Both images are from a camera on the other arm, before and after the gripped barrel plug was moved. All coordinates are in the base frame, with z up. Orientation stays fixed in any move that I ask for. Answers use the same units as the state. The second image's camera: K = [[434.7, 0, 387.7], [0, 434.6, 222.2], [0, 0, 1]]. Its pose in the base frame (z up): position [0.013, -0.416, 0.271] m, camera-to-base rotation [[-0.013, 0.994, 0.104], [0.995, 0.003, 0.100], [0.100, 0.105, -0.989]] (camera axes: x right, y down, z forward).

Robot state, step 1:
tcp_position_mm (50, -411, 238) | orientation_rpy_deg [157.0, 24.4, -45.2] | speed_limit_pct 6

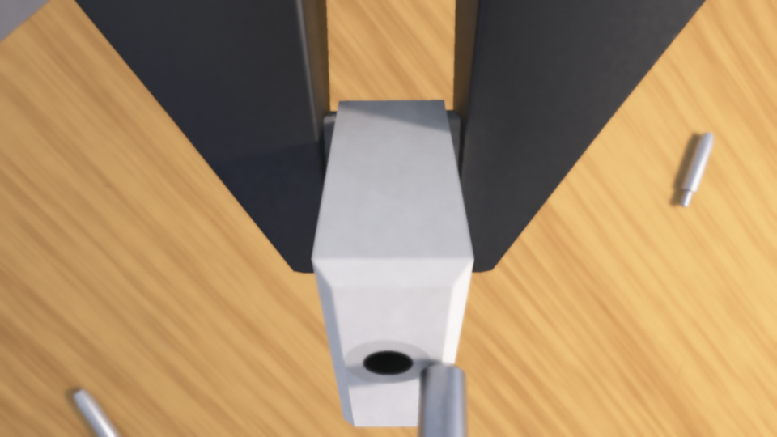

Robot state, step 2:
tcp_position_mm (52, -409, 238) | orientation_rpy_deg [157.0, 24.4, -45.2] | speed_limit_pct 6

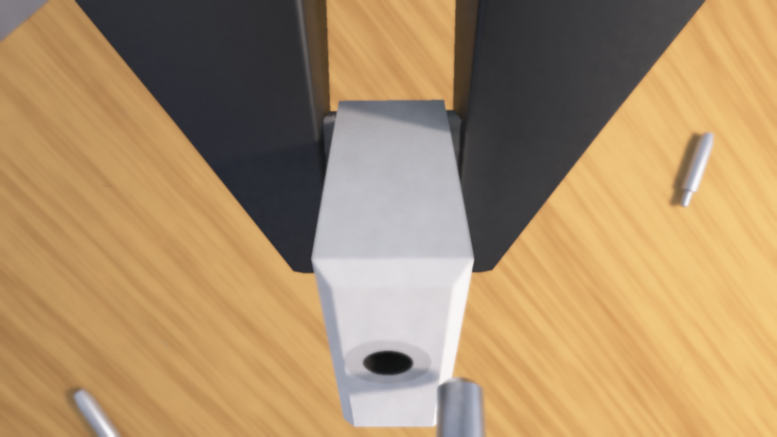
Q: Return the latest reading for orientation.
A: [157.0, 24.4, -45.2]
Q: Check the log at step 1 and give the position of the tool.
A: (50, -411, 238)
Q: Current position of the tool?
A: (52, -409, 238)
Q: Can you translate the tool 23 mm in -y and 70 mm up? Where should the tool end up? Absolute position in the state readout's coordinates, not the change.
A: (52, -432, 308)
